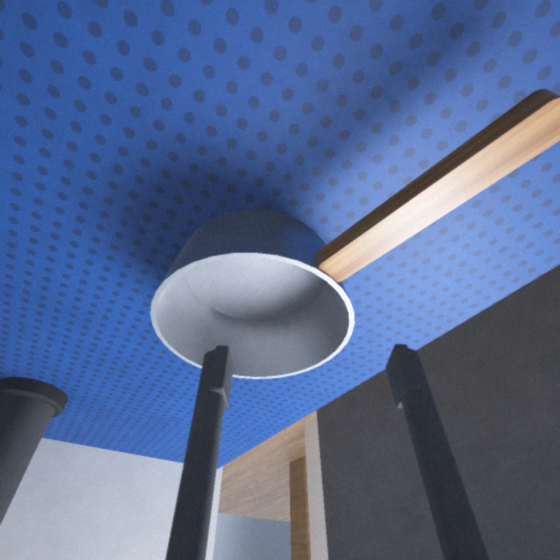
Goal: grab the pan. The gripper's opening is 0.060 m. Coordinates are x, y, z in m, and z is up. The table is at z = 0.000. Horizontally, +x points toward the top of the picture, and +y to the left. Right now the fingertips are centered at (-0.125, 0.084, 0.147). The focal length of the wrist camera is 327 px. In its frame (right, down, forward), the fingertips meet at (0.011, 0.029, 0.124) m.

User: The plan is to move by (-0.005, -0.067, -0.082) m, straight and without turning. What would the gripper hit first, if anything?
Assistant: Nothing

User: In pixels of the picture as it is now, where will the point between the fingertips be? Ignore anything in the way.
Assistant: (417, 236)

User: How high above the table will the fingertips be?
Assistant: 0.066 m

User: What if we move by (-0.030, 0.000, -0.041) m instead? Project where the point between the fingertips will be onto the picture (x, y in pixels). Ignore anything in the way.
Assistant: (301, 319)

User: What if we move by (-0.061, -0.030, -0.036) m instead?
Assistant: (351, 359)

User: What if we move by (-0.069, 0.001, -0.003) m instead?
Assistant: (298, 421)

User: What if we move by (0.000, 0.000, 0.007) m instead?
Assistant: (311, 372)

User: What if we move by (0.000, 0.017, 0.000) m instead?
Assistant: (265, 355)

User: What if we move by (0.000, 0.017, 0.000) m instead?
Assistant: (266, 356)

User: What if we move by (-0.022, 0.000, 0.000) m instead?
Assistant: (306, 384)

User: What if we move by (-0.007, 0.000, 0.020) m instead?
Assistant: (312, 416)
